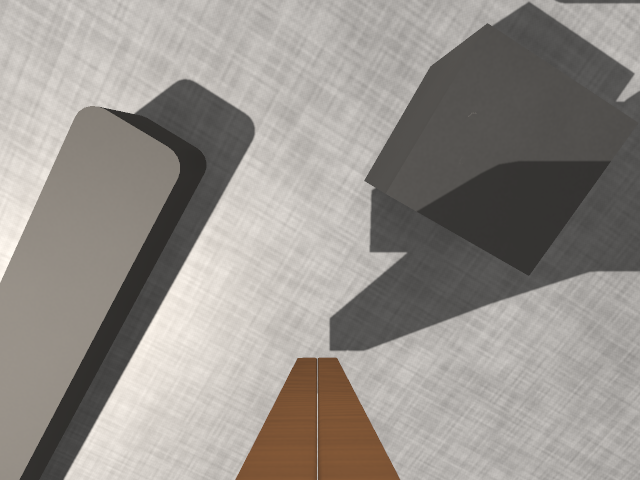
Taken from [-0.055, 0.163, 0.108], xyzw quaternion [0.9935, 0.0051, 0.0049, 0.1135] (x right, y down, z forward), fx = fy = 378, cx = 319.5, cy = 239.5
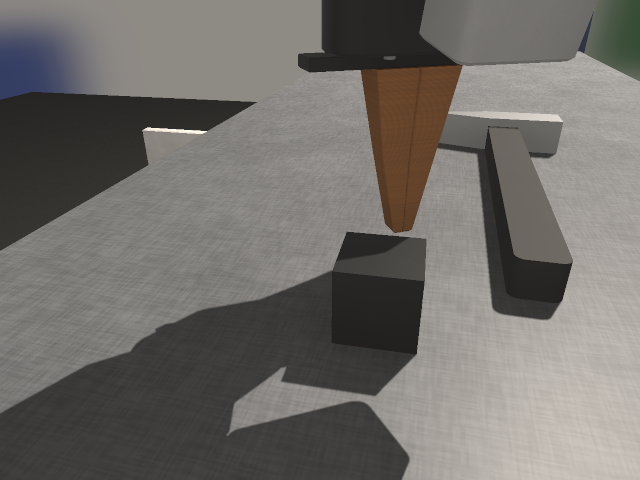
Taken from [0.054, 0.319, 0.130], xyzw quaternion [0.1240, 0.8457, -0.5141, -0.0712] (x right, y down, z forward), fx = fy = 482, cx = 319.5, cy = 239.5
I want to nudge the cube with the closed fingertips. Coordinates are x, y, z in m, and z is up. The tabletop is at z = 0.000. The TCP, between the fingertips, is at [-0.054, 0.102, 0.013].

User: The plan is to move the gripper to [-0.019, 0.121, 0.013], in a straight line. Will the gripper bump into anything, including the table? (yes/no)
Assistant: no

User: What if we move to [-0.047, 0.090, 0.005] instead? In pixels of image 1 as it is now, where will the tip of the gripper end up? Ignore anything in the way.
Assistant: [340, 395]

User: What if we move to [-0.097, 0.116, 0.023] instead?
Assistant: [143, 343]

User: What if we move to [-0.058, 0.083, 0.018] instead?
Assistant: [303, 442]

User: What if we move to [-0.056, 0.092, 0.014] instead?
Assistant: [310, 407]
